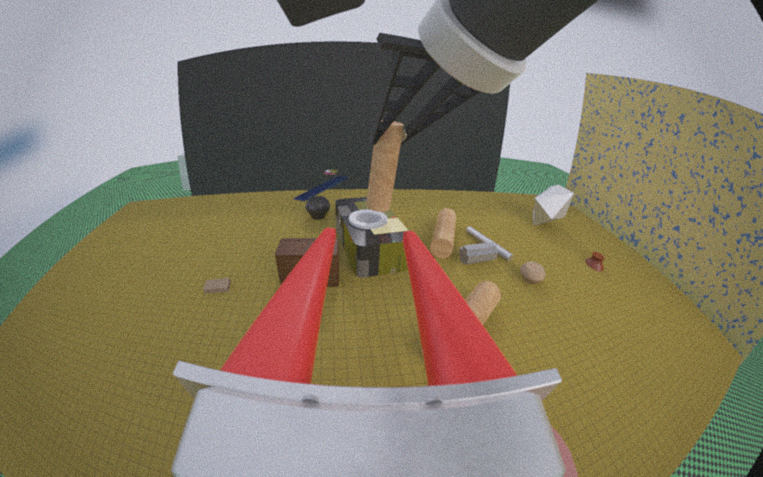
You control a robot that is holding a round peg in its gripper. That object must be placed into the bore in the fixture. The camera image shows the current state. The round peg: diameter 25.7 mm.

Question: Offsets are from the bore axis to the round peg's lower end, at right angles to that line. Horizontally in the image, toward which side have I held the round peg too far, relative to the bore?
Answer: The right.
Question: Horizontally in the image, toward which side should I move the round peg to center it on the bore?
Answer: The left.
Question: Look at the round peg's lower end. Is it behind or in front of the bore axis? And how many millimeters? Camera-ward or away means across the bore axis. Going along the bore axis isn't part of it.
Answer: Hard to tell from this view: somewhere between 4.0 mm in front and 7.0 mm behind. I'd look again from closer, or from another side.
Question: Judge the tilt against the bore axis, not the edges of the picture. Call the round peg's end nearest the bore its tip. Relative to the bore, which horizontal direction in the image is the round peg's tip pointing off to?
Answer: Left
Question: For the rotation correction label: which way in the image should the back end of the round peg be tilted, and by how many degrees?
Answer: Left, 5°
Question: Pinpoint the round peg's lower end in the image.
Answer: (378, 206)
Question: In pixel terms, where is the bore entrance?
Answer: (368, 217)
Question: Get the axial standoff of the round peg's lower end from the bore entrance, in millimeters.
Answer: 12.1
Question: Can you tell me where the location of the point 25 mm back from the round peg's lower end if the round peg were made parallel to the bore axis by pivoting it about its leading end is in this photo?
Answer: (379, 184)
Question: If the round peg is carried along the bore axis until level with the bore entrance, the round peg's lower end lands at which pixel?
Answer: (377, 216)
